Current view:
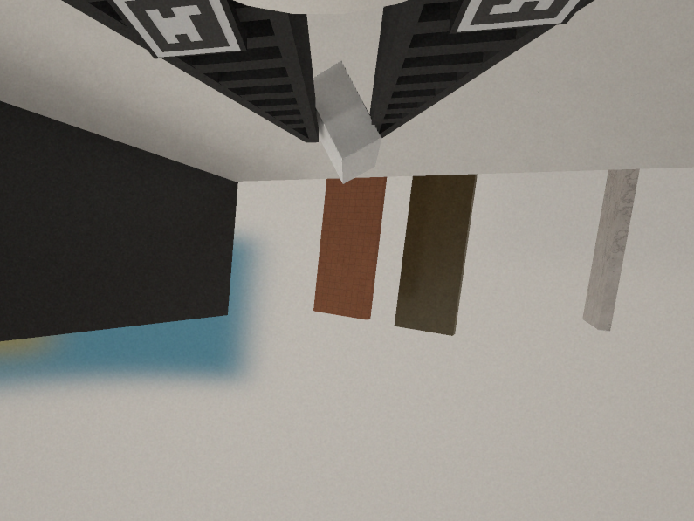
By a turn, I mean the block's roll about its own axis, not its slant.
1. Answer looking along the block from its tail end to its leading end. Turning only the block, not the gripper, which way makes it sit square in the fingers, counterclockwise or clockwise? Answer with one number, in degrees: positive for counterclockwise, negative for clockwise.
-27

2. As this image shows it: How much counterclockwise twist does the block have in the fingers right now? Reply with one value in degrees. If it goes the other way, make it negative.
27
